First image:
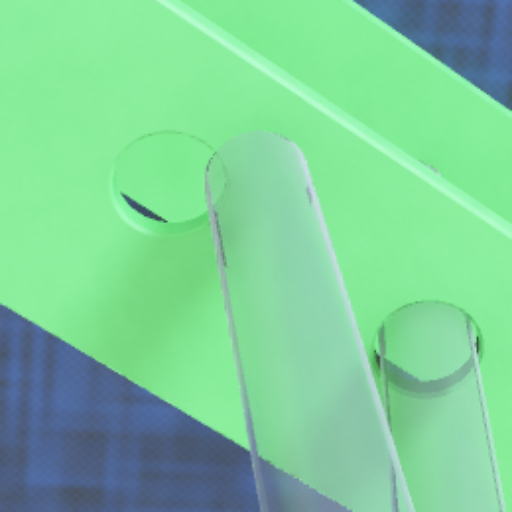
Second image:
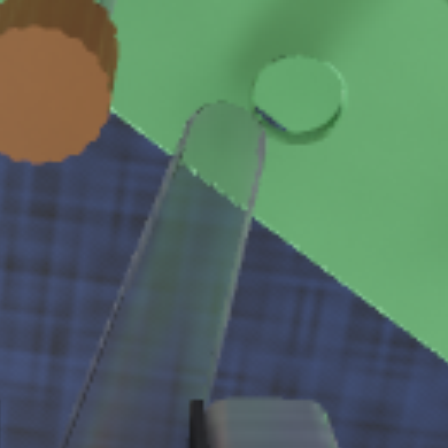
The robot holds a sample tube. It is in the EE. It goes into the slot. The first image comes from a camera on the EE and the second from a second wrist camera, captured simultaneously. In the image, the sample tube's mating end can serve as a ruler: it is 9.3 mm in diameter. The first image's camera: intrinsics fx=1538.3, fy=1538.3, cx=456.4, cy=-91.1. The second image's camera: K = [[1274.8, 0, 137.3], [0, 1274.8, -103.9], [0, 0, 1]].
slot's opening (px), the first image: (169, 185)
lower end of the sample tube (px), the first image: (255, 173)
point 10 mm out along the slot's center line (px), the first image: (159, 240)
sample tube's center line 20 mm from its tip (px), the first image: (285, 299)
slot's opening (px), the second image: (298, 99)
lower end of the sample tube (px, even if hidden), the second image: (225, 138)
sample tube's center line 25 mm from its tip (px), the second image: (189, 254)
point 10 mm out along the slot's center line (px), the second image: (305, 141)
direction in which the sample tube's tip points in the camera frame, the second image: [0.19, -0.23, 0.95]
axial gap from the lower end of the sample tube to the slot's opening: 4.0 mm
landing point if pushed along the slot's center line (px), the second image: (225, 122)
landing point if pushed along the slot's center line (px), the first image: (256, 153)
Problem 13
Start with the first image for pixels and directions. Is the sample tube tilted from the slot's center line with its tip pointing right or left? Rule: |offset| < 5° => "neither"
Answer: left
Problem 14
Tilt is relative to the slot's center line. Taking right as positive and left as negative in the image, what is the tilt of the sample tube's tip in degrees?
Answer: -9°
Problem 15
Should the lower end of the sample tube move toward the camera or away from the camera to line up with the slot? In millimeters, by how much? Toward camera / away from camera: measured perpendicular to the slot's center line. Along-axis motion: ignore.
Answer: 4.1 mm away
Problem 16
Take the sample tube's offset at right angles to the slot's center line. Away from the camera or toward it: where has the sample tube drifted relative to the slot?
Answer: Toward it
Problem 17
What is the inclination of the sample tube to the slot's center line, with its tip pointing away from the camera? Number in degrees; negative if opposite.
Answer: -1
